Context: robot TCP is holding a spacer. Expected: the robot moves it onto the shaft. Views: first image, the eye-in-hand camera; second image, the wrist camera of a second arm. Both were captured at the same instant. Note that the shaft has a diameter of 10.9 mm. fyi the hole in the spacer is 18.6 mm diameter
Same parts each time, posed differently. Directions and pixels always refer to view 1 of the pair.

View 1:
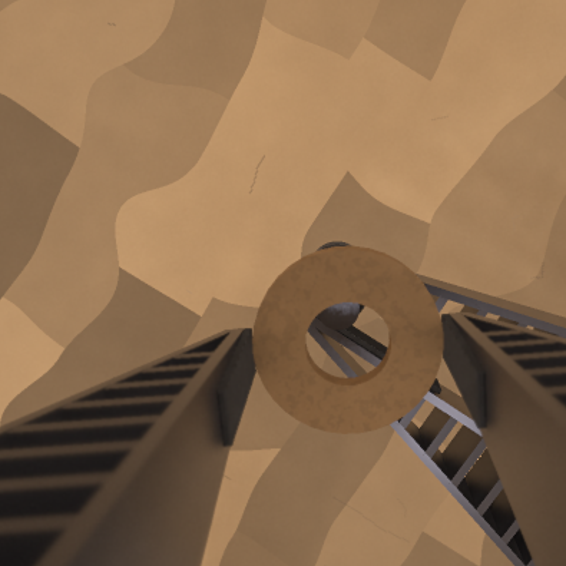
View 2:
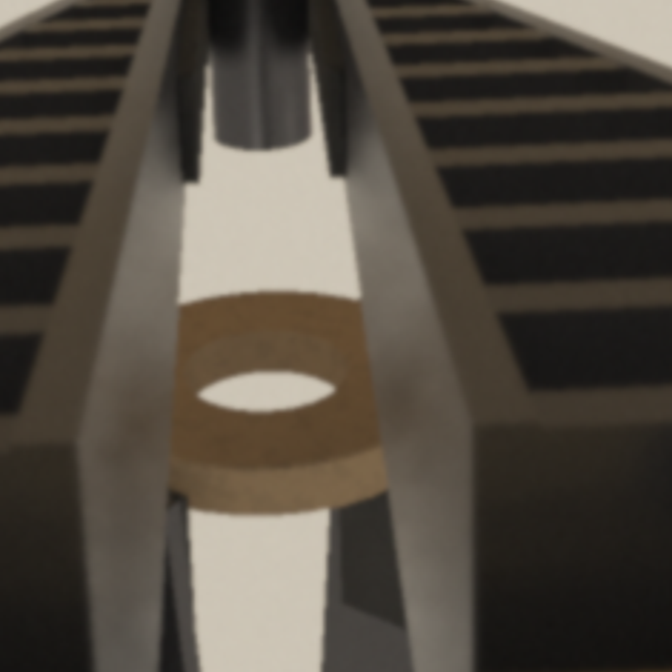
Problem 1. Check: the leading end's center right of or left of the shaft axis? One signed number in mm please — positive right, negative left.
2
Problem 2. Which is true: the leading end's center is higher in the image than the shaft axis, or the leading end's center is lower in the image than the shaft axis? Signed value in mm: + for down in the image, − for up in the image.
0
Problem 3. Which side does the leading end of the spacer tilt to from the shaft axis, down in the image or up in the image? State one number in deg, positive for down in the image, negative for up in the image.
0
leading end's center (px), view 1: [347, 338]
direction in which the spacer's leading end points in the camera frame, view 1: [-0.01, -0.26, 0.96]
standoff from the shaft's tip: 27 mm

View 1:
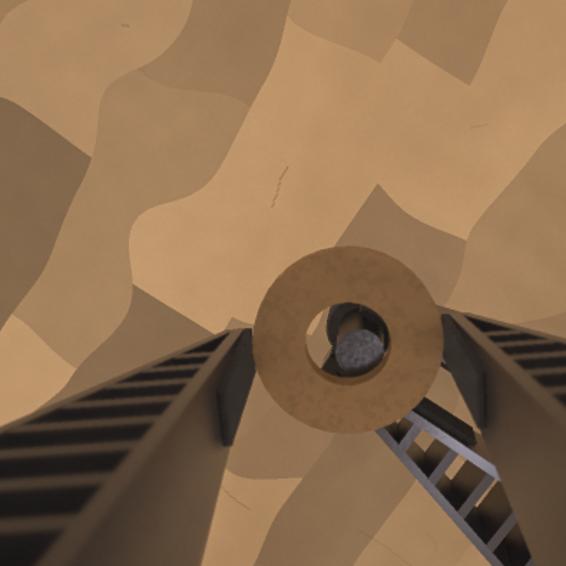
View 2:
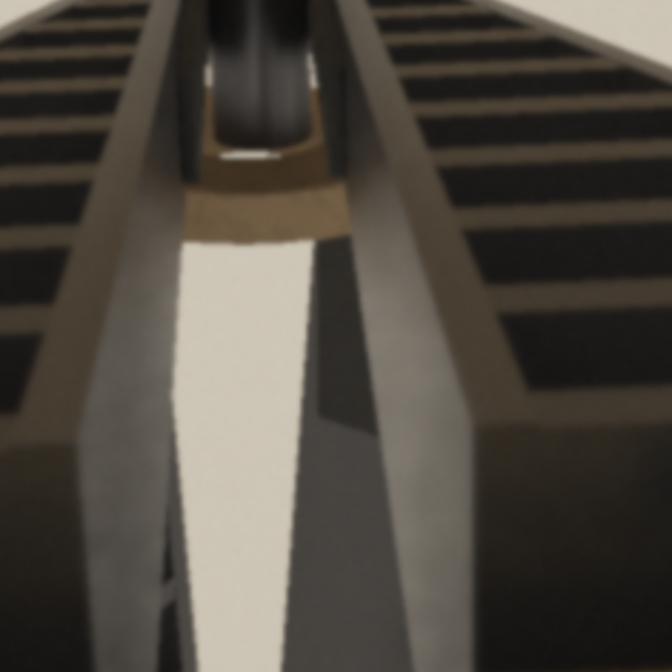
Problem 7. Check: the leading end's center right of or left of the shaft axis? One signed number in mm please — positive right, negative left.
-3
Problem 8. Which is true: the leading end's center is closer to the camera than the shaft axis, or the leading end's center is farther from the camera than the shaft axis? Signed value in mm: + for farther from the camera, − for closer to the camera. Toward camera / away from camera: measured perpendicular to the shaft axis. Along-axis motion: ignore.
-4
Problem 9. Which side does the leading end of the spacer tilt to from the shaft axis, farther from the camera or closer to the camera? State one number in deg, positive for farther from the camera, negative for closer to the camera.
0
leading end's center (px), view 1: [347, 338]
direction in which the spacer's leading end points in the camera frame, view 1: [-0.01, -0.27, 0.96]
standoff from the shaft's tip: 1 mm

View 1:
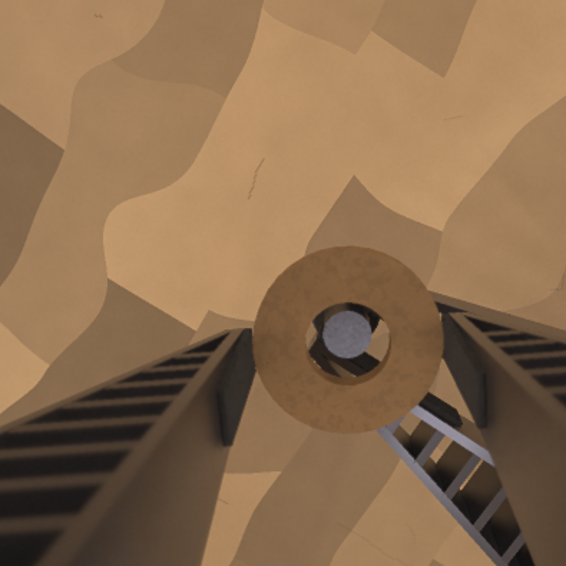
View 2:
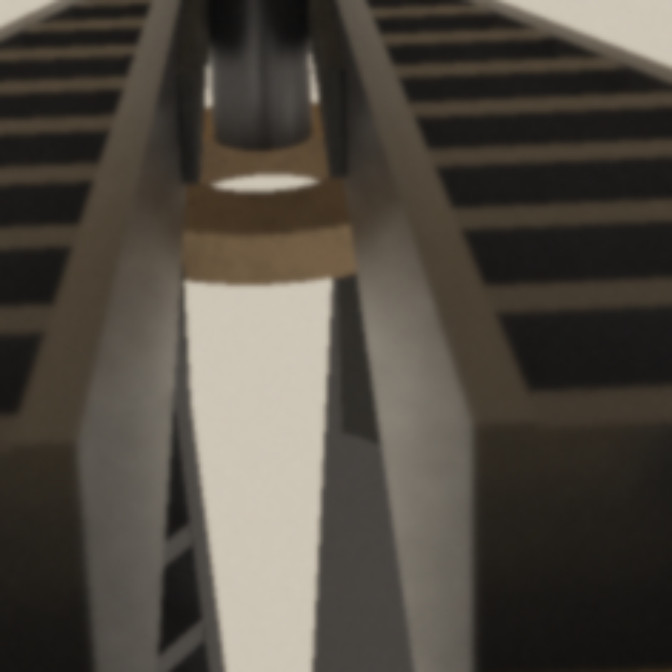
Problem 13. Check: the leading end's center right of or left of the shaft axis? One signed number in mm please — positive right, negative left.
0
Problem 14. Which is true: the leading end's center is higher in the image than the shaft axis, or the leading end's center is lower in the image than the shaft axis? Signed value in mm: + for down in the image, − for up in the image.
0
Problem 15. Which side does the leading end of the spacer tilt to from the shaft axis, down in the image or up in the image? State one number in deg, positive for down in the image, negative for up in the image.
0
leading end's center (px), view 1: [347, 338]
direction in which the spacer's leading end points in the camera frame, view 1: [-0.01, -0.27, 0.96]
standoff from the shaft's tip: 3 mm
